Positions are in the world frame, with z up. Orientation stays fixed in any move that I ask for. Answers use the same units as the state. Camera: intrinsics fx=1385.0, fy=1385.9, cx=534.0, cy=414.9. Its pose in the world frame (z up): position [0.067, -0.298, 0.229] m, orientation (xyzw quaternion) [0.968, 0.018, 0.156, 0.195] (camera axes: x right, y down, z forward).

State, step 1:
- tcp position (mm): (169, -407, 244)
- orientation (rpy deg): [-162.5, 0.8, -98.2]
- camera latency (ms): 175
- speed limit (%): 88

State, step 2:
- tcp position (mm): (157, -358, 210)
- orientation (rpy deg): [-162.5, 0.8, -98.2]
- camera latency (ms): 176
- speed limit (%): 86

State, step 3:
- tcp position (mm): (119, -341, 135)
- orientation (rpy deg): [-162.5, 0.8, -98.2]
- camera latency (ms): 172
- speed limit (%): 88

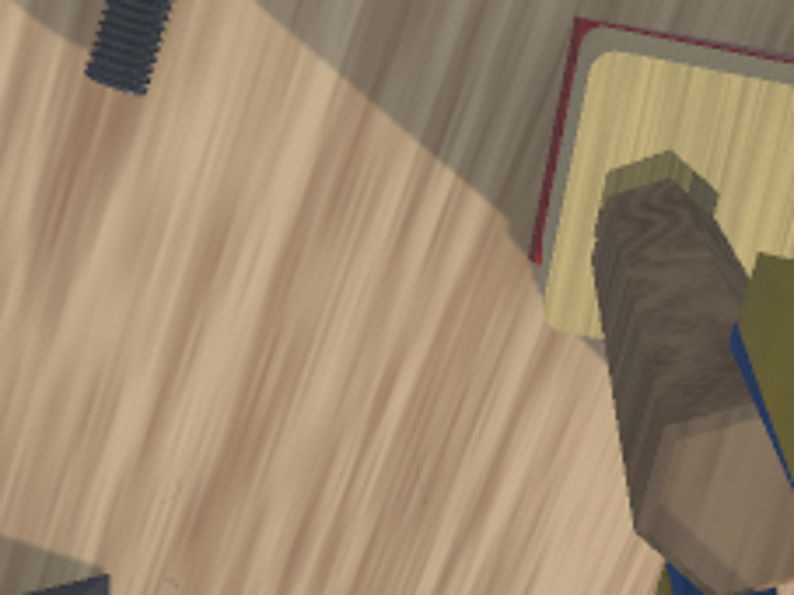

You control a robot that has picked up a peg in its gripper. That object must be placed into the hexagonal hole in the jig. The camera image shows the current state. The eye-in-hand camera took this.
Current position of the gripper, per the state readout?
(119, -341, 135)
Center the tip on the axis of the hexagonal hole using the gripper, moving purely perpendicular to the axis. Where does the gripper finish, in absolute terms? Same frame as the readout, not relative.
(121, -341, 136)
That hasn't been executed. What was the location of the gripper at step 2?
(157, -358, 210)
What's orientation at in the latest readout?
[-162.5, 0.8, -98.2]
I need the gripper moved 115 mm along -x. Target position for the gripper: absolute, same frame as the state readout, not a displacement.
(4, -341, 135)
